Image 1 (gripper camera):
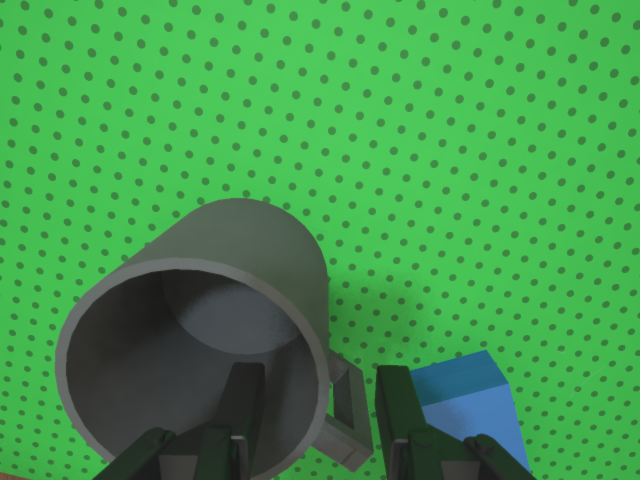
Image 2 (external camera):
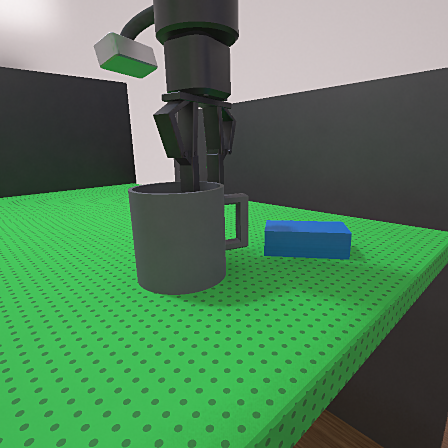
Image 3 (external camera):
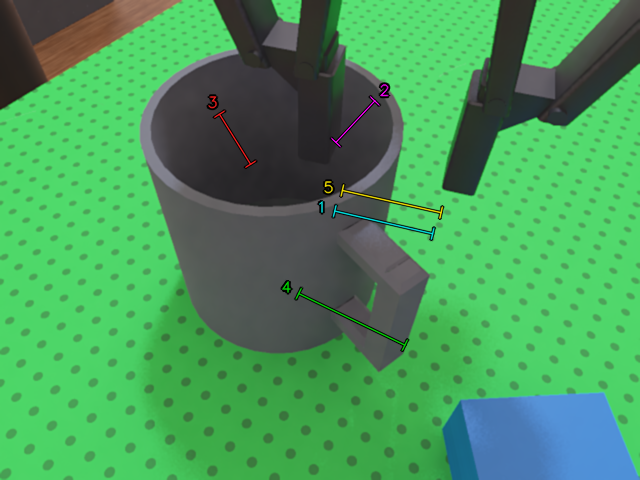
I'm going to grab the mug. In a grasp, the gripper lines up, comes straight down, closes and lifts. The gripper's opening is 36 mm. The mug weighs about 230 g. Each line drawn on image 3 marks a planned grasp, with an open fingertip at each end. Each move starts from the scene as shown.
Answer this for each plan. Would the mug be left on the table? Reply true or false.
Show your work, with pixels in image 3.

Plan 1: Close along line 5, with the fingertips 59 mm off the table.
Open fingertips: (342, 190) and (441, 212)
Way in: clear.
The fingers overlap it by 27 mm from their tips.
Width at the pads: 4 mm
Once gripped, the pads press on it head-on.
Weight: about 230 g
Center of mass: (287, 225), 37 mm horizontally from the middle of where it's gripped
The pads can hold that.
Answer: false

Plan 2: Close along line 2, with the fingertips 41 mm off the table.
Open fingertips: (335, 142) and (374, 100)
Way in: a finger hits the mug at (349, 67).
Answer: true

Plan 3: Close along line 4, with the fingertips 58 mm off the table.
Open fingertips: (298, 293) and (404, 345)
Way in: a finger hits the mug at (283, 206).
Answer: true
